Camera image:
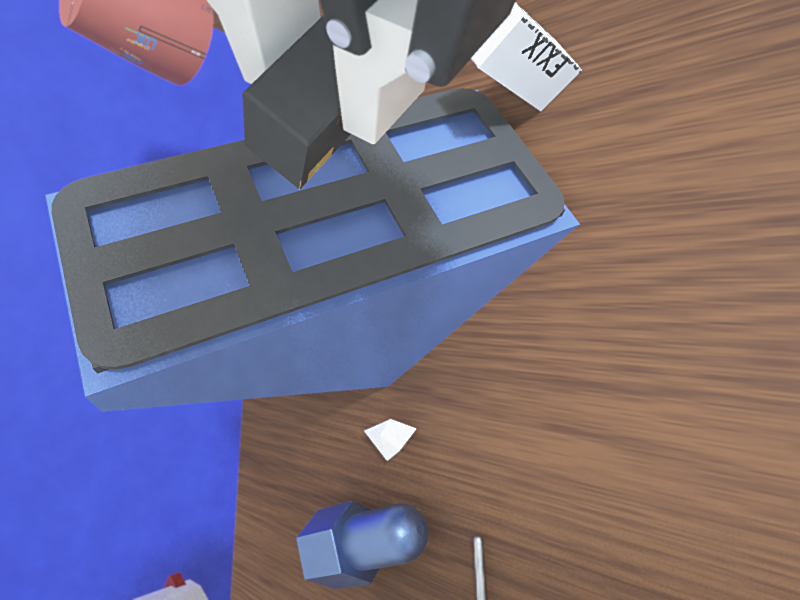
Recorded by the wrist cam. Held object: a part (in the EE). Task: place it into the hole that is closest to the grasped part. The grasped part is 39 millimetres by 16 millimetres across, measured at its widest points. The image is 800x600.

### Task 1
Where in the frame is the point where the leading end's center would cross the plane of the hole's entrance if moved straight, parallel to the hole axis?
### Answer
(329, 253)

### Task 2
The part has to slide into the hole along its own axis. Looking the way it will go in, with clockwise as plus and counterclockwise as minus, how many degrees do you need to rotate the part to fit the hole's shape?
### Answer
+31.4°

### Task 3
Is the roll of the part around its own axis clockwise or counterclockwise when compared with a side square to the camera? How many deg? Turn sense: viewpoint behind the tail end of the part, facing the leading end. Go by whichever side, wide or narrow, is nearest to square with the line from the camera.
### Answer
Clockwise, 27.2°

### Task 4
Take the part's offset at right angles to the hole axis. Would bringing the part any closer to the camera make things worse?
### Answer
Yes

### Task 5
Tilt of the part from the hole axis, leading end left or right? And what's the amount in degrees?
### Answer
Left, 8.0°

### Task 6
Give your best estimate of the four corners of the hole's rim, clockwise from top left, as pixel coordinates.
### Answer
(274, 231), (385, 198), (406, 235), (292, 272)

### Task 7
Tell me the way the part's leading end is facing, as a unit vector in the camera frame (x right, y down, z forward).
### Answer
[-0.25, 0.19, 0.95]

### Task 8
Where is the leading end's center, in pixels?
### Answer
(324, 113)

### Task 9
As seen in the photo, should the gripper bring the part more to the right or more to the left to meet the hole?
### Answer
It should bring it more to the right.

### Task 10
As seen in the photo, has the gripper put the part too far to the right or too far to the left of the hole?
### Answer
It has put it too far to the left.

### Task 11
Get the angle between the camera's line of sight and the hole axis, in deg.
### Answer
37.6°

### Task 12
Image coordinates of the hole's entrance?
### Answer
(341, 233)

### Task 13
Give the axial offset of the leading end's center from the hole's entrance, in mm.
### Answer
58 mm

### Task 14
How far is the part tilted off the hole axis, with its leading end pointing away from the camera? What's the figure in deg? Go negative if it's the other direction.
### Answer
+19.5

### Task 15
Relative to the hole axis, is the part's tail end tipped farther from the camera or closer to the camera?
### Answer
Closer
